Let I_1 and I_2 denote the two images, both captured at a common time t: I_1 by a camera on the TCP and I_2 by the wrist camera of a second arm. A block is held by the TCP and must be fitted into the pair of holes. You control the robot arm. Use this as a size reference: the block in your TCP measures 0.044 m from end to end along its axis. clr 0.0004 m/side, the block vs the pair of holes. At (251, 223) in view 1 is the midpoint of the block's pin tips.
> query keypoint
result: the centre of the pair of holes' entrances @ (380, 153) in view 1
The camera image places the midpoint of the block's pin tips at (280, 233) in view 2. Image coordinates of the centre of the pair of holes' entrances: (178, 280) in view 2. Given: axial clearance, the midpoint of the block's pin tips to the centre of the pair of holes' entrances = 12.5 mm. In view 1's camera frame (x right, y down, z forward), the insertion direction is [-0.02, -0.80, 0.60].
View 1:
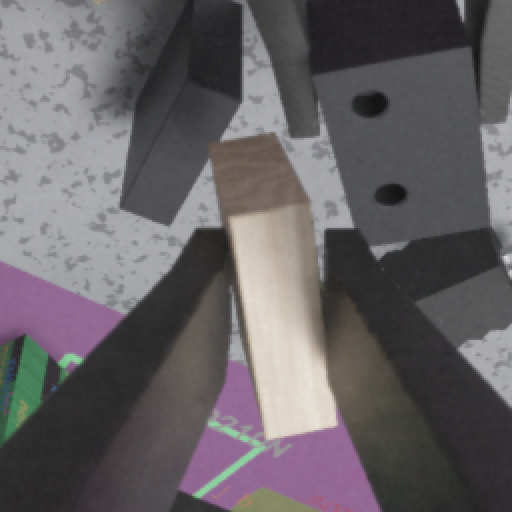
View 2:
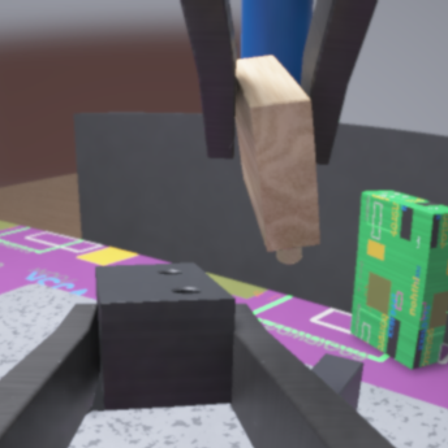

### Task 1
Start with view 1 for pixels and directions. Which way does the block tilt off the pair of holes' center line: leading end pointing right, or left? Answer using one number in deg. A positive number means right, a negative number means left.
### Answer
-10

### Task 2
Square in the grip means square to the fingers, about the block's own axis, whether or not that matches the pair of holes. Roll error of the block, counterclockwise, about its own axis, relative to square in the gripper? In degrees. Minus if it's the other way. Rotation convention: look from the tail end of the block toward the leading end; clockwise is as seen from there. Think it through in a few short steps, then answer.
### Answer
Across its leading end, its midline runs from (236, 226) to (265, 220)
Square in the fingers, that would run from (236, 224) to (266, 222)
So it's rolled about 8° counterclockwise
=> +8

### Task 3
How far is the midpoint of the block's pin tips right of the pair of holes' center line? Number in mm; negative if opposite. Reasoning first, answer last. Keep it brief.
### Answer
Leading end at (251, 223), pair of holes at (380, 153)
Gap along the axis ≈ 12.5 mm
Pushed straight in, it lands at (250, 180)
Its miss has a component of 132.1 px left
Scale that way ≈ 4.77 px/mm
Offset = 132.1 / 4.77 = 27.7 mm
=> -27.7

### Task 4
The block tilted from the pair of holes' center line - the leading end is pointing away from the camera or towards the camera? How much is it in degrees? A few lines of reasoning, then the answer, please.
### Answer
If it were straight, the block would be seen about 47° from end-on
It's seen about 24° from end-on
Its tail end leans 47 - 24 = 23° towards the camera, so its leading end points away from the camera
=> away, 23°

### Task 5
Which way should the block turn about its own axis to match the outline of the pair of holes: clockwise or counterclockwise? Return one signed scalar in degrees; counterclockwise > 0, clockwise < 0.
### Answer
+9

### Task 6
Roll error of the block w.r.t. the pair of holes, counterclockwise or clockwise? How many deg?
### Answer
clockwise, 9°

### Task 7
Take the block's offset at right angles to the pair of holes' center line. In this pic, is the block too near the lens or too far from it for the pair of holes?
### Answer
Too far

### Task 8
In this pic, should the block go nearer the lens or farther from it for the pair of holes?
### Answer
Nearer
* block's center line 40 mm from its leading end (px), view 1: (283, 318)
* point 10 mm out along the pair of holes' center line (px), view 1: (386, 187)
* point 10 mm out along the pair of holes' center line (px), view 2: (178, 243)
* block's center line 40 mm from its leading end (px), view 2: (265, 92)
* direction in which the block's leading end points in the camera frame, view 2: [0.19, 0.74, 0.65]
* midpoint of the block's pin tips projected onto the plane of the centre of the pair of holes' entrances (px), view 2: (278, 278)
